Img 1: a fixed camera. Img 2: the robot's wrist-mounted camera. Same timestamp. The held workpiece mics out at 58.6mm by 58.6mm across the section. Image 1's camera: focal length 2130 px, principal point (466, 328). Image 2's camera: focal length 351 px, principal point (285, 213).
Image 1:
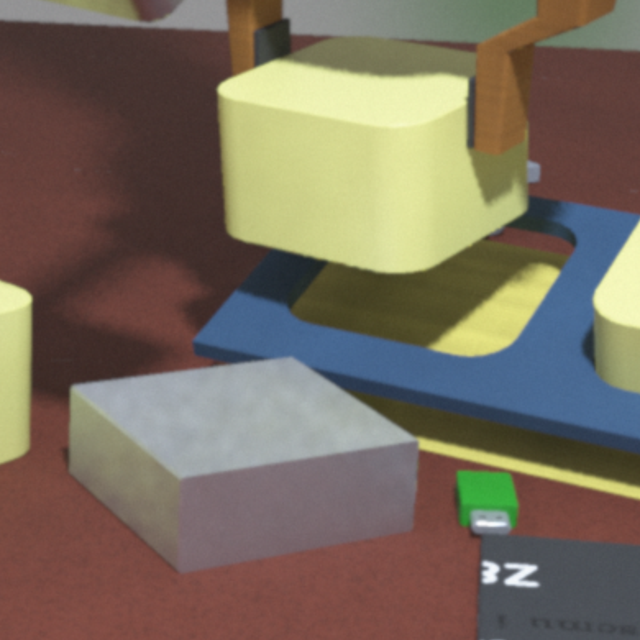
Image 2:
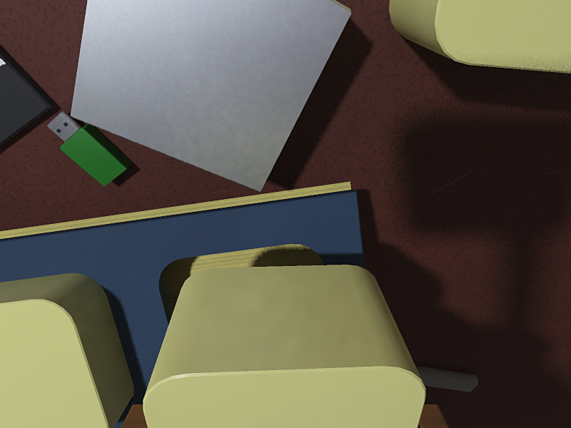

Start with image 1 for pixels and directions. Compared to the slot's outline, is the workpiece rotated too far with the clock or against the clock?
with
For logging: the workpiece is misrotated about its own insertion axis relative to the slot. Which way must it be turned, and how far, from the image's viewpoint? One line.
counterclockwise 9 degrees
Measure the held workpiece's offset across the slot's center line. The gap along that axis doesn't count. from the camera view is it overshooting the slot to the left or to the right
to the left
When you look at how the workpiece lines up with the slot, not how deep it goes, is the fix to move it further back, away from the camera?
No
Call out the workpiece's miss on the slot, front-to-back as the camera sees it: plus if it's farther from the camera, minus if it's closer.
+3 mm
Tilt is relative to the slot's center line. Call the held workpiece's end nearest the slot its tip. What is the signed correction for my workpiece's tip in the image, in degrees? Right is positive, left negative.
3°
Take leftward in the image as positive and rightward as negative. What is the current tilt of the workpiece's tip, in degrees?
3°
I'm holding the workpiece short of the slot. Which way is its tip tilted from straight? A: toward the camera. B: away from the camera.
A
